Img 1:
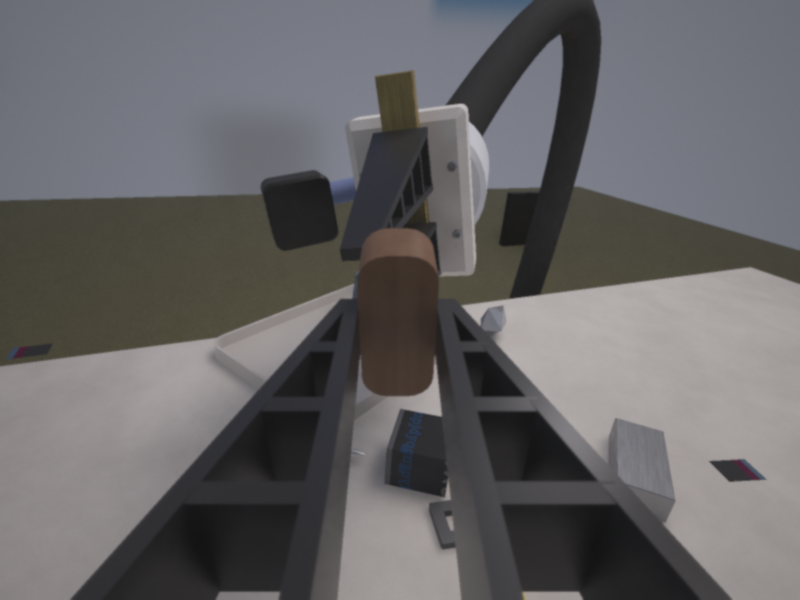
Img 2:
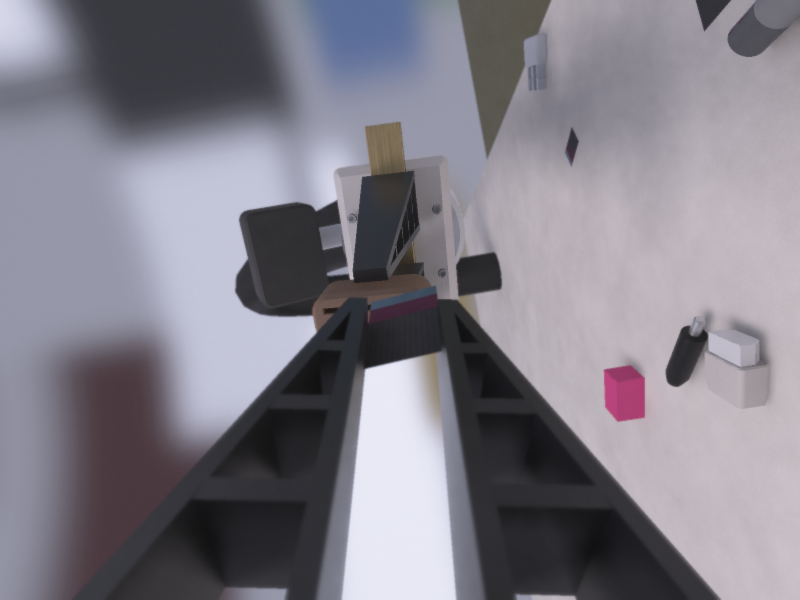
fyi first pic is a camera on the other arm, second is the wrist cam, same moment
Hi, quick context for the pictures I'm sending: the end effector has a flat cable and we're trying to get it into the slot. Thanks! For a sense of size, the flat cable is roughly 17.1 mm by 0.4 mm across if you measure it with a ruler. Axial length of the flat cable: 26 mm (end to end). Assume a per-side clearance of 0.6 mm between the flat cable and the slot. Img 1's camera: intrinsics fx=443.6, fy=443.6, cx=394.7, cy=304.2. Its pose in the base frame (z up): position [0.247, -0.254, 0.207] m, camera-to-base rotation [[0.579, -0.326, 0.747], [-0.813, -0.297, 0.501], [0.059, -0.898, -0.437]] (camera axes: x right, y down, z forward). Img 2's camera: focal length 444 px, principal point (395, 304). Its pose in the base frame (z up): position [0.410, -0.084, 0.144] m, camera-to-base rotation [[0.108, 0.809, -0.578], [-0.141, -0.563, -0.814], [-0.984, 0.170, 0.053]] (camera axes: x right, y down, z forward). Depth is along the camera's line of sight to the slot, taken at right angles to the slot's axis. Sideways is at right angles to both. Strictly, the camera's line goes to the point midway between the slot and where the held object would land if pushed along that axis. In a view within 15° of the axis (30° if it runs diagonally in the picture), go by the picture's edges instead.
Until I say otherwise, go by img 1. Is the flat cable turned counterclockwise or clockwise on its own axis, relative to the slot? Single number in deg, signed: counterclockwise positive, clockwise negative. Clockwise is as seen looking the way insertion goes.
10

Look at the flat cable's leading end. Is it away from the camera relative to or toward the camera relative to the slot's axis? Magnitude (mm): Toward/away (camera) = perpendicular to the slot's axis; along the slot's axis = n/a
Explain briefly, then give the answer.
Img 1: leading end at (352, 299), slot at (383, 277)
Img 2: leading end at (403, 294), slot at (352, 309)
Let g be the gap along the axis, d the offset away from img 1's camera, and s the offset to the right in img 1
s ≈ -7.7 mm
In img 1 it looks -7.2 mm out along the axis: 0.47 g - 0.88 d - 0.07 s = -7.2
In img 2 it looks 9.8 mm across the axis (right is positive): 0.75 d + 0.66 s = 9.8
Solving: g = 20.7 mm, d = 19.8 mm
=> away, 19.8 mm

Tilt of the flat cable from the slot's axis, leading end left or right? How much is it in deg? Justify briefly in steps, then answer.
Leading end at (352, 299)
10 mm back along its center line: (361, 285)
If it were straight, that would be at (355, 283)
The difference has a component of 6.4 px right
At about 3.05 px/mm, that's 6.4 / 3.05 = 2.1 mm
Its tail end leans asin(2.1 / 10) = 12° that way, so its leading end points left
=> left, 12°

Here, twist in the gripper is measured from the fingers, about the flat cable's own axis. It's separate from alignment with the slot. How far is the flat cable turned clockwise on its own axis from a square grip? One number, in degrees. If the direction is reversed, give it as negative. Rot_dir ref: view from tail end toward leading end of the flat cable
-18

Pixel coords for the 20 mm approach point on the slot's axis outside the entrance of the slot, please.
(384, 244)

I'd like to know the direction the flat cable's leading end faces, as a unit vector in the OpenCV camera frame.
[-0.21, 0.47, -0.86]

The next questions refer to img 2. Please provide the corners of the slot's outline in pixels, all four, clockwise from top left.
(323, 308), (381, 304), (381, 309), (324, 314)

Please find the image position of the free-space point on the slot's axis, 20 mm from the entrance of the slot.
(338, 335)

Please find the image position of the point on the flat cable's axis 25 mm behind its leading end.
(403, 355)

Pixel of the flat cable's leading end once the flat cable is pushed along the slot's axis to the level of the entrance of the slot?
(408, 272)

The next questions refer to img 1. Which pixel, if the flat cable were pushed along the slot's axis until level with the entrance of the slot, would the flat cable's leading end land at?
(346, 338)
